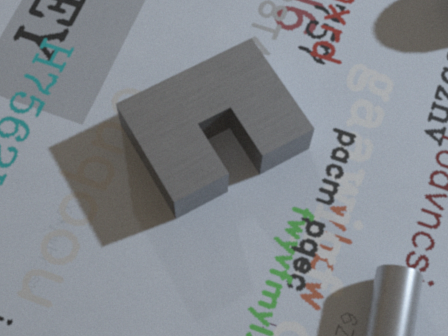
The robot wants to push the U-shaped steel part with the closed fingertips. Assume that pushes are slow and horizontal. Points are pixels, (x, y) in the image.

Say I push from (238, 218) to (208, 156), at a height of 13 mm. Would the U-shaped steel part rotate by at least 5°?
Yes.
